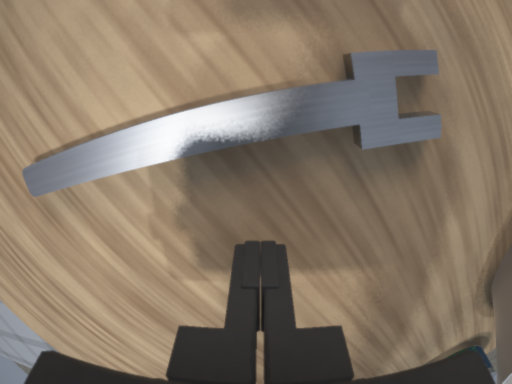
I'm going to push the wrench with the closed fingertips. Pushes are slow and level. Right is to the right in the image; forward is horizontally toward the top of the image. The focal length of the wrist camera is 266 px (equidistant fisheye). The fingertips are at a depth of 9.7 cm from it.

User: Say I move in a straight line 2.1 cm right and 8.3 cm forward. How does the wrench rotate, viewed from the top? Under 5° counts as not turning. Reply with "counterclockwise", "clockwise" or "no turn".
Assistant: counterclockwise
